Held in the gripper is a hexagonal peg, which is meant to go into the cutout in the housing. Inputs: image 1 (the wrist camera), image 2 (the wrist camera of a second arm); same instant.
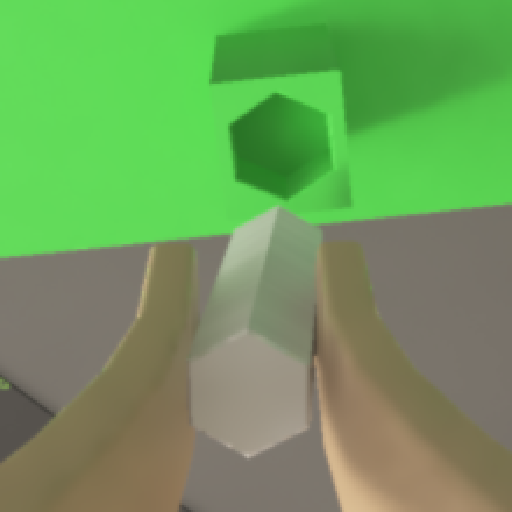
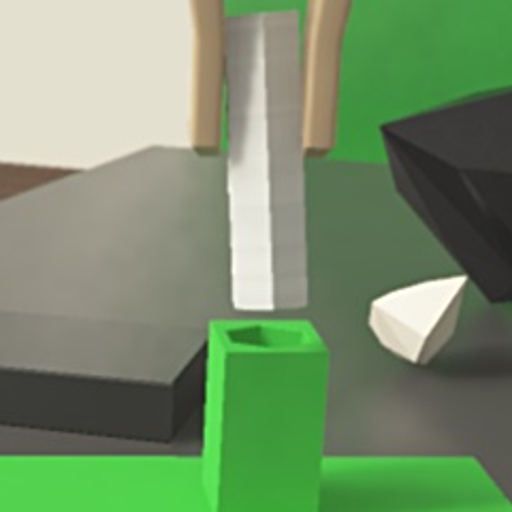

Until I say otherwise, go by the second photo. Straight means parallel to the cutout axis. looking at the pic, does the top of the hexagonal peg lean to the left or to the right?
left

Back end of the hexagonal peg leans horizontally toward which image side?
Left

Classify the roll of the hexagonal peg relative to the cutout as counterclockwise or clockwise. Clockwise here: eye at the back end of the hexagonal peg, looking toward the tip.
Clockwise

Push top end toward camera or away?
toward

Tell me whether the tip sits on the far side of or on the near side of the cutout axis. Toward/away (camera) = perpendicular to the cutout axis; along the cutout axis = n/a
Near side

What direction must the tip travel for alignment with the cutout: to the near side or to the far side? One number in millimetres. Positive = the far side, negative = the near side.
11.7

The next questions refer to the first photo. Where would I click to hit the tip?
(278,253)

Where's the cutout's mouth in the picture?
(282,147)

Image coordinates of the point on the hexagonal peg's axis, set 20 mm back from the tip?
(268,303)

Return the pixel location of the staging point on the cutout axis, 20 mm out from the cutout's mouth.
(286,200)

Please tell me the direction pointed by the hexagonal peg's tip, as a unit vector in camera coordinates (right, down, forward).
[0.08, -0.25, 0.97]

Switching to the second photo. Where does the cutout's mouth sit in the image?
(267,336)

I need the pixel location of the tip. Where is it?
(270,306)

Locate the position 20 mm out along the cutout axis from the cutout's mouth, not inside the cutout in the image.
(274,219)

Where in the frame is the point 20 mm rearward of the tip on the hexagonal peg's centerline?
(266,181)

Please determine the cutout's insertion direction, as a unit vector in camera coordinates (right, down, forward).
[0.01, 0.94, 0.33]

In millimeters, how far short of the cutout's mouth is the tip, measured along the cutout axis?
8.3 mm

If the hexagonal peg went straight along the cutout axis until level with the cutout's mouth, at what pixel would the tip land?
(267,355)

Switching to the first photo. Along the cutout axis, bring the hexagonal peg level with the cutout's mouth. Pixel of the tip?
(277,229)

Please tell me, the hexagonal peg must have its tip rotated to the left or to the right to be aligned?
To the left.

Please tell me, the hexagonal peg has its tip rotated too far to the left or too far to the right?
Too far to the right.

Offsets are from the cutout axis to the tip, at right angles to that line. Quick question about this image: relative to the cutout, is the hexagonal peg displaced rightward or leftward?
It's displaced leftward.

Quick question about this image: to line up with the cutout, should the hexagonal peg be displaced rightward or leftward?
It should be displaced rightward.
